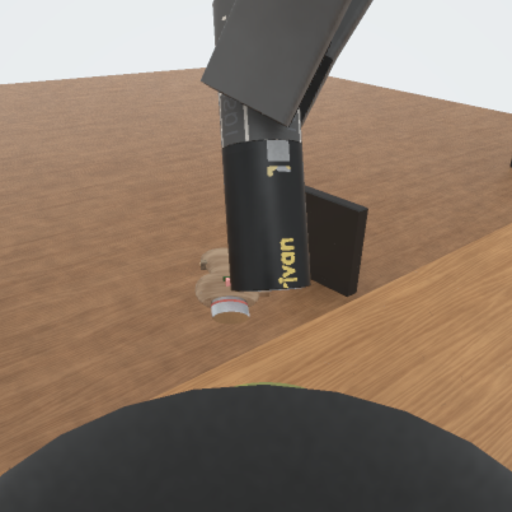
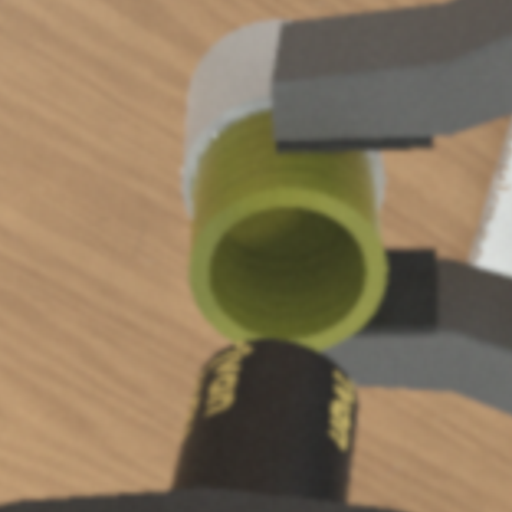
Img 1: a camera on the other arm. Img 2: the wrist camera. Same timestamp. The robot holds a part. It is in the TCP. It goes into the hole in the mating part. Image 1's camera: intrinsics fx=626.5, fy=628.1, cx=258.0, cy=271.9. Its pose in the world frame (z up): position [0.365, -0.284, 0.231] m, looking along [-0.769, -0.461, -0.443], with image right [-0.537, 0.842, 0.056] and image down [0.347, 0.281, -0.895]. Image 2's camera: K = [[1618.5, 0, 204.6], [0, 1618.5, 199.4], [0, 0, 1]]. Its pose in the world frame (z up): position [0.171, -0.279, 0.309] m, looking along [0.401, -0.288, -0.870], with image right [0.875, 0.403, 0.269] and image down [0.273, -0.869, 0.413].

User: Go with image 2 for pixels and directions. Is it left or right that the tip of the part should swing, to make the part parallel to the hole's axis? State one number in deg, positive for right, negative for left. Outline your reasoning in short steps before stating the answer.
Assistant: Tip at (276, 399)
10 mm back along its center line: (264, 463)
If it were straight, that would be at (278, 457)
The difference has a component of 13.3 px left
At about 9.5 px/mm, that's 13.3 / 9.5 = 1.4 mm
Its back end leans asin(1.4 / 10) = 8° that way, so its tip points right
Final answer: -8
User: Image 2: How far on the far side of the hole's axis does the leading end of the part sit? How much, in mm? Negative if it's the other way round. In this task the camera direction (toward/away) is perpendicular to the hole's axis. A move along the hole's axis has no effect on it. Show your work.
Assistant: Image 2: tip at (276, 399), hole at (287, 274)
Image 1: tip at (270, 289), hole at (268, 399)
Let g be the gap along the axis, d the offset away from image 2's camera, and s the offset to the right in image 2
s ≈ -1.8 mm
In image 2 it looks 13.7 mm out along the axis: 0.54 g + 0.84 d + 0.01 s = 13.7
In image 1 it looks 24.6 mm out along the axis: 0.94 g + 0.01 d - 0.35 s = 24.6
Solving: g = 25.5 mm, d = -0.1 mm
Final answer: -0.1
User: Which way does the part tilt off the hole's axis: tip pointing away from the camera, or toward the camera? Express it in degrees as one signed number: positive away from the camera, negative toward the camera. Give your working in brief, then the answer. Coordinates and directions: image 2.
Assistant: Tip at (276, 399)
10 mm back along its center line: (264, 463)
If it were straight, that would be at (278, 457)
The difference has a component of 6.0 px away from the camera
At about 7.43 px/mm, that's 6.0 / 7.43 = 0.8 mm
Its back end leans asin(0.8 / 10) = 5° that way, so its tip points toward the camera
Final answer: -5
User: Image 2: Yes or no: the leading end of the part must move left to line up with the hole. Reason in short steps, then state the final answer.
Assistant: Tip at (276, 399), hole at (287, 274)
Gap along the axis ≈ 25.6 mm
Pushed straight in, it lands at (272, 273)
Its miss has a component of 14.8 px left
Scale that way ≈ 8.06 px/mm
Offset = 14.8 / 8.06 = 1.8 mm
Final answer: no
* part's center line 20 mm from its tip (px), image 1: (265, 201)
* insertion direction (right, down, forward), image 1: [-0.01, 0.99, 0.16]
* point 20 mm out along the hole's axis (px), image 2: (291, 370)
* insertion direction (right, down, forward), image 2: [0.02, -0.50, 0.86]
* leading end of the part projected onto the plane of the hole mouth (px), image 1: (269, 397)
